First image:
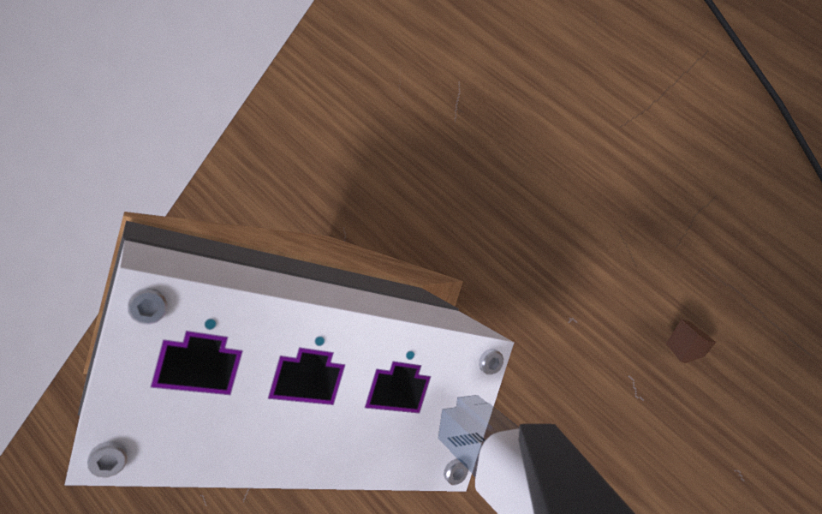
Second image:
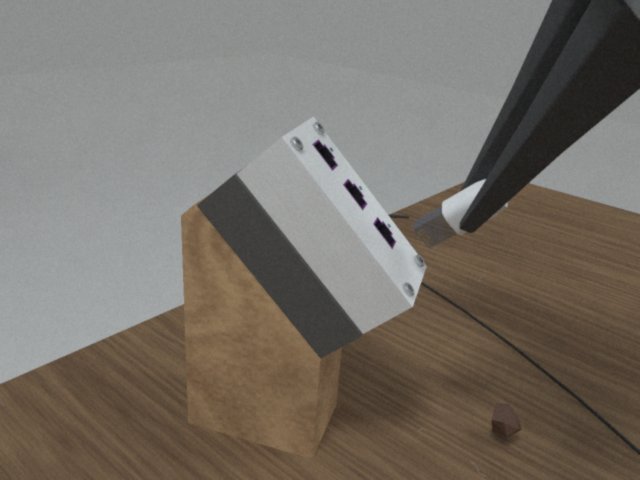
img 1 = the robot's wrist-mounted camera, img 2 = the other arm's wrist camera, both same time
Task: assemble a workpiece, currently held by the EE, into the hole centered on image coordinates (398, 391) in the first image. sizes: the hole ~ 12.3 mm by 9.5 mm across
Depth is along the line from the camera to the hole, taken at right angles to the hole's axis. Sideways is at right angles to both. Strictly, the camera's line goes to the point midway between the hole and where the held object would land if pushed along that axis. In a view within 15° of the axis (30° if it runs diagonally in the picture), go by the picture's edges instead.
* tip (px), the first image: (463, 419)
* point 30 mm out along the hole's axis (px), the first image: (470, 464)
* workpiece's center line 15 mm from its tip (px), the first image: (506, 459)
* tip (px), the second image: (421, 235)
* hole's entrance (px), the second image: (384, 232)
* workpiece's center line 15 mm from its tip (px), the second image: (450, 218)
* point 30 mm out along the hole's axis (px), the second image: (441, 196)
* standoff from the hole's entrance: 12.5 mm
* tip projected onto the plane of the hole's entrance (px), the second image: (397, 249)
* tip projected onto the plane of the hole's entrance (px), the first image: (435, 394)
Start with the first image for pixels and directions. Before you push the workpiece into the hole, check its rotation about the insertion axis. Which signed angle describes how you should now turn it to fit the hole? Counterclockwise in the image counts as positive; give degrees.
-12°
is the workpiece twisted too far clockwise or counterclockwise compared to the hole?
counterclockwise
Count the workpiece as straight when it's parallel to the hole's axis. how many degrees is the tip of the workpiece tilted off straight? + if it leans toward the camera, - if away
+2°
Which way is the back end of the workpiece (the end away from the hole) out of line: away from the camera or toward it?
Away from the camera
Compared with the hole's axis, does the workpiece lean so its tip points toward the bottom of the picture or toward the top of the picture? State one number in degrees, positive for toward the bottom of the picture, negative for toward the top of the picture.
0
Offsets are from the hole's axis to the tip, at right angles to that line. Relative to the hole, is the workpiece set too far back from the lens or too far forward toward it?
Too far back from the lens, 8.0 mm.
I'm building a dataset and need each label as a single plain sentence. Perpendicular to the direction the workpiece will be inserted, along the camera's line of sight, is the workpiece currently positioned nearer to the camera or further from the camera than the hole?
It is positioned further from the camera.
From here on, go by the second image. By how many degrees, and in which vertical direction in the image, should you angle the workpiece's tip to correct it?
2° down
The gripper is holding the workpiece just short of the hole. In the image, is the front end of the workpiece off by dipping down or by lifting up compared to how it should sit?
up
